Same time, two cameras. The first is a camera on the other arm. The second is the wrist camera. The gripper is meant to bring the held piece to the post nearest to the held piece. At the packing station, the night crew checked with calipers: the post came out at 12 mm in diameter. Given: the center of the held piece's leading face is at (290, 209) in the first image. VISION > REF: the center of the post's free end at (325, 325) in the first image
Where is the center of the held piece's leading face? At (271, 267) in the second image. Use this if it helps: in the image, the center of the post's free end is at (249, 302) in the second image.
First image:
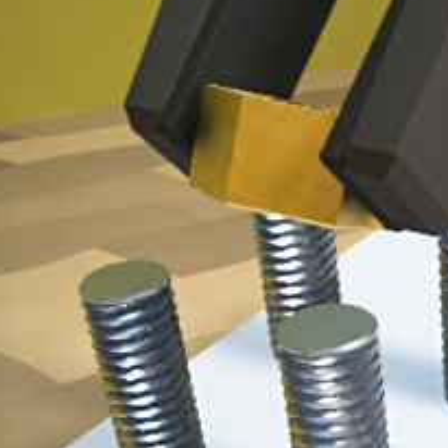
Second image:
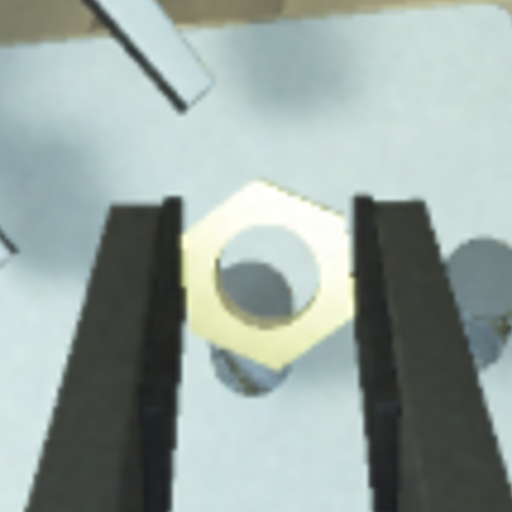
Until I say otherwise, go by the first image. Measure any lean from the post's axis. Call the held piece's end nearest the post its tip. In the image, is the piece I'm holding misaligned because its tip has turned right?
No

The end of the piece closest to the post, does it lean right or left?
It leans left.

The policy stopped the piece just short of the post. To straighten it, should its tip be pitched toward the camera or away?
Its tip should be pitched away from the camera.

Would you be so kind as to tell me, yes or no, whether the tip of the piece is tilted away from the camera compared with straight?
No

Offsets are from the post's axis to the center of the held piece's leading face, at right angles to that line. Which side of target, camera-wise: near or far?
Far.

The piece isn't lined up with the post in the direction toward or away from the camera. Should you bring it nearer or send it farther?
Nearer

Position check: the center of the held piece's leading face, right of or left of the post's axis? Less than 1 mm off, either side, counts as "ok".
Left

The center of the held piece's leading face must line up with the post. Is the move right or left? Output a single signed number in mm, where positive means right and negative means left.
+2.2

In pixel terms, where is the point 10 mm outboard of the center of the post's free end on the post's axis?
(315, 240)

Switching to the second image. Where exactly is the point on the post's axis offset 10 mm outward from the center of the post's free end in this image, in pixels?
(248, 277)

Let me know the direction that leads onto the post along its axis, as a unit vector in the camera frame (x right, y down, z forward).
[-0.02, 0.40, 0.91]

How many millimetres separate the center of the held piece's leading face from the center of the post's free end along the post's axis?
12.9 mm

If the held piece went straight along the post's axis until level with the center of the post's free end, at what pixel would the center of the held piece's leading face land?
(271, 299)

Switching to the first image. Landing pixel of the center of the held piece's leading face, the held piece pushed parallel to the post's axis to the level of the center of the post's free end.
(305, 321)

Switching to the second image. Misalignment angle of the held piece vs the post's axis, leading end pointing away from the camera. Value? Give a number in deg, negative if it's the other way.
+24

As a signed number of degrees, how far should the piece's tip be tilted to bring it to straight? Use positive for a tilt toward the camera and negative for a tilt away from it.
+24°
